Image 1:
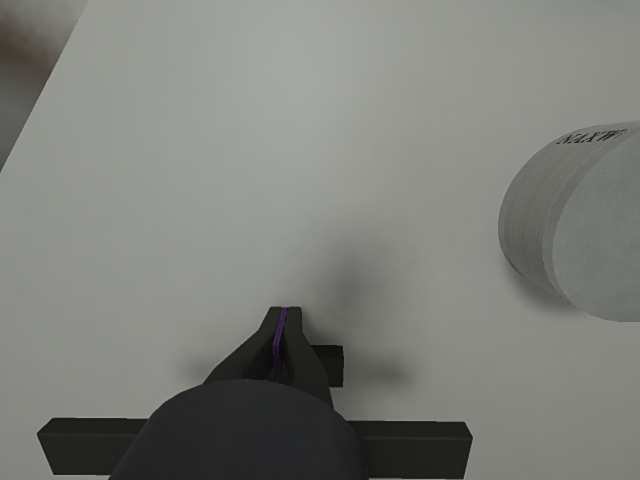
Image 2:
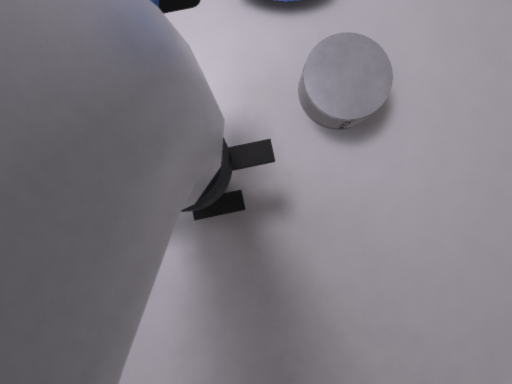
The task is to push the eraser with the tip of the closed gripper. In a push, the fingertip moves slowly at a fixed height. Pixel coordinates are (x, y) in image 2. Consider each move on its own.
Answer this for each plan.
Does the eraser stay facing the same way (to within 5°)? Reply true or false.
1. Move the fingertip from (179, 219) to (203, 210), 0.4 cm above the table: true
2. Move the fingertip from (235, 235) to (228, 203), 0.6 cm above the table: false
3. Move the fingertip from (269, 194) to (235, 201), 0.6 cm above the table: true
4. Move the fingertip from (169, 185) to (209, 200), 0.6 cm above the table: false
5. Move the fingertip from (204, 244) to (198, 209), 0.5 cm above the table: false
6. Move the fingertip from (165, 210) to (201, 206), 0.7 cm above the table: true
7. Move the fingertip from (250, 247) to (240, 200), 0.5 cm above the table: false
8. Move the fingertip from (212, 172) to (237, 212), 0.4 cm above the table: false
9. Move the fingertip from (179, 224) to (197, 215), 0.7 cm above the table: true
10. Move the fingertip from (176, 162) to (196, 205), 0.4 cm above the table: false
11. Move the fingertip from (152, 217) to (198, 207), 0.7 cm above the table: true
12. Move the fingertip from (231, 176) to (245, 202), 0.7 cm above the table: false
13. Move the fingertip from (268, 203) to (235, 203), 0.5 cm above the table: true
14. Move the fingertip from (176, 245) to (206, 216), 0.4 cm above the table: false
